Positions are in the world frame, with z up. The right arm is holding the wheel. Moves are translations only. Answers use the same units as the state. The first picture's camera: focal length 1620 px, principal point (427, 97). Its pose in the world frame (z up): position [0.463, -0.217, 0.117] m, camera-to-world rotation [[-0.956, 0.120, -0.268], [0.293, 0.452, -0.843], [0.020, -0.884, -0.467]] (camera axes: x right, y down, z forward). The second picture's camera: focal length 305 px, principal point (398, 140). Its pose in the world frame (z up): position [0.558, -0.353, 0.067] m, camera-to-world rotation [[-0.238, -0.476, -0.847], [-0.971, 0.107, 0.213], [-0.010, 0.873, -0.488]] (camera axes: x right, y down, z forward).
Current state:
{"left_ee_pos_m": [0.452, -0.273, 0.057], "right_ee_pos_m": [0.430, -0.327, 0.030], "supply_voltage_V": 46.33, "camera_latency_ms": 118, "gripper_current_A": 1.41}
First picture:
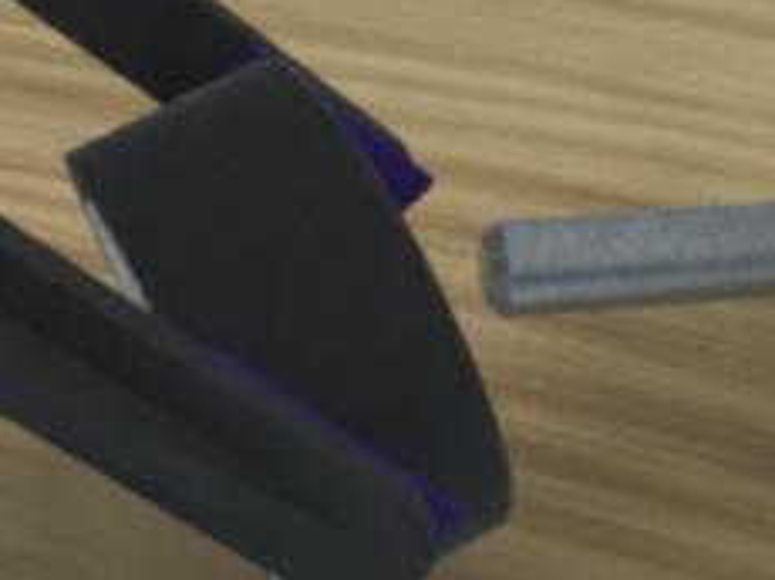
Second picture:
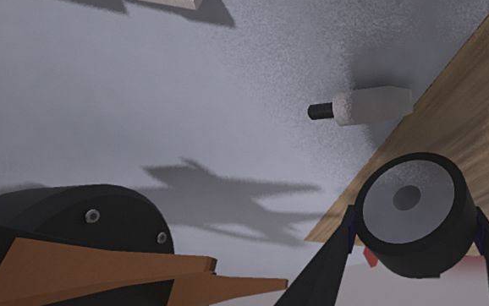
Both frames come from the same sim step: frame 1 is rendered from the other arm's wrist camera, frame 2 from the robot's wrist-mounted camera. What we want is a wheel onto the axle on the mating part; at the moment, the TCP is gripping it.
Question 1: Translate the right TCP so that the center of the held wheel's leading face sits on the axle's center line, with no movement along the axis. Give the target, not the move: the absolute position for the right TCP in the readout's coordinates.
[0.430, -0.329, 0.030]
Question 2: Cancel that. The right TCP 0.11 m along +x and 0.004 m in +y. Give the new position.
[0.540, -0.323, 0.030]
